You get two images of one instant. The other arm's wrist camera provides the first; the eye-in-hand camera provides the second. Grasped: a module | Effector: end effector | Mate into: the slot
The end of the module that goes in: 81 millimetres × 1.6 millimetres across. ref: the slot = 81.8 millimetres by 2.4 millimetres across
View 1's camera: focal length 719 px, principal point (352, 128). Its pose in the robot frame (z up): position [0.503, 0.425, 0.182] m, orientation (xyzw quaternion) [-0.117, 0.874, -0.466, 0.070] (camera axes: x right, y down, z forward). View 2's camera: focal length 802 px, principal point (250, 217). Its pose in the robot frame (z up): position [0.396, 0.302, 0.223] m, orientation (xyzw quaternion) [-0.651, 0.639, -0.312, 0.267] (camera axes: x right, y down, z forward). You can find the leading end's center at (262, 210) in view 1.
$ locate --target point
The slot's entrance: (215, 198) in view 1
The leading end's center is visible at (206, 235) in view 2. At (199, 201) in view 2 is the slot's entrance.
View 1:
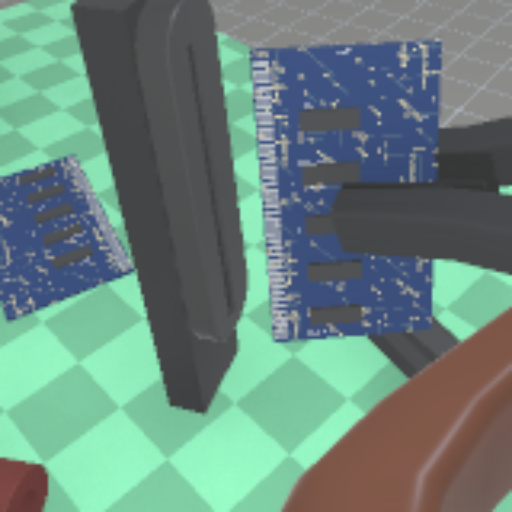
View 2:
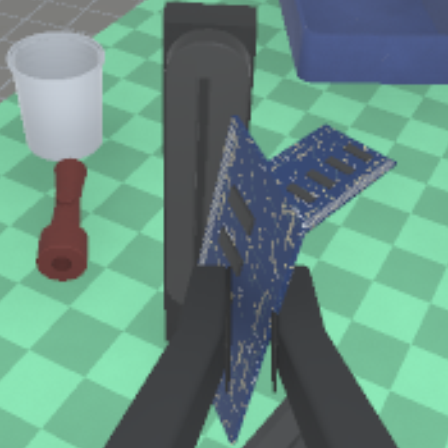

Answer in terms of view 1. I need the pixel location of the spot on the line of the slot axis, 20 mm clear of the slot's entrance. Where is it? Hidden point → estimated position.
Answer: (294, 212)
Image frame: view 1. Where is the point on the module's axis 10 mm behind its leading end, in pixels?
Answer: (304, 207)
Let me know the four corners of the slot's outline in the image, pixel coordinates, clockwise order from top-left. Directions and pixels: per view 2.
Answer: (198, 83), (208, 83), (200, 295), (193, 295)
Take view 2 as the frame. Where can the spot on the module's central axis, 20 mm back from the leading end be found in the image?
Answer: (232, 285)
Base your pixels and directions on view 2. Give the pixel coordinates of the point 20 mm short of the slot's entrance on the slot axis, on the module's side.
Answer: (197, 249)
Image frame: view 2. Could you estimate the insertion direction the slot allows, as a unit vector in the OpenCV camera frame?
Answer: [-0.01, -0.66, 0.75]
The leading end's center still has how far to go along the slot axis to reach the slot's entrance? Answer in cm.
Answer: 1.09 cm
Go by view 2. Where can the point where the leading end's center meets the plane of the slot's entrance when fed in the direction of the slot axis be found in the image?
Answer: (207, 210)
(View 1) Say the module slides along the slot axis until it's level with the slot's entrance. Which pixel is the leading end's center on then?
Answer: (220, 202)
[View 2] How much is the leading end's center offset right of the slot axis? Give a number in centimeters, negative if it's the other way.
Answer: 0.25
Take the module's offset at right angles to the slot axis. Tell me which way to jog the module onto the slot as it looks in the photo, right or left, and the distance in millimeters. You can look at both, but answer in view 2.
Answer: Left, 2.5 millimeters
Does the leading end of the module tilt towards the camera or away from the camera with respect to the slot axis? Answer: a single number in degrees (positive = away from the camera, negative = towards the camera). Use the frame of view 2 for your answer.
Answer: 0
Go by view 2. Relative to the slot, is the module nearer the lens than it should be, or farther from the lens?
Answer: Farther
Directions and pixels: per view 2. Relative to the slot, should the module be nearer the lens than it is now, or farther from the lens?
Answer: Nearer
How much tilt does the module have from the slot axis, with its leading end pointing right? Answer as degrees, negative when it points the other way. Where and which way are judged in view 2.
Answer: -22
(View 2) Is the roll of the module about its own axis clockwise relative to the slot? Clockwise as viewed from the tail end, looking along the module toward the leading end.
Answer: yes
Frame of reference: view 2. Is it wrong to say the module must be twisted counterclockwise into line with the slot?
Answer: No
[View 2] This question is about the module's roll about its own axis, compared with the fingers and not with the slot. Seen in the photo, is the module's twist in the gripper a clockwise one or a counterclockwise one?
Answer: It's a clockwise twist.
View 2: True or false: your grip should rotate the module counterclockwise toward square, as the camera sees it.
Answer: True
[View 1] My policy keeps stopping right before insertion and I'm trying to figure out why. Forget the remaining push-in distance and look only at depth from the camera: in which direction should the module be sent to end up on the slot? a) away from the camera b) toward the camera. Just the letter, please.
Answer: b
